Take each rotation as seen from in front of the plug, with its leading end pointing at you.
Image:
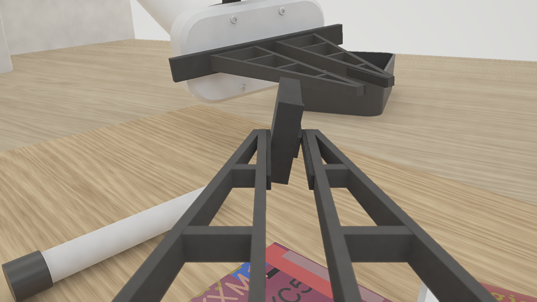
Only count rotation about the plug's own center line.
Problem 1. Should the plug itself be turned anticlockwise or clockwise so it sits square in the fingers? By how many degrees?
9.0° clockwise
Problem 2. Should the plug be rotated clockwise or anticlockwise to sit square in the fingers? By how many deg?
9.0° clockwise
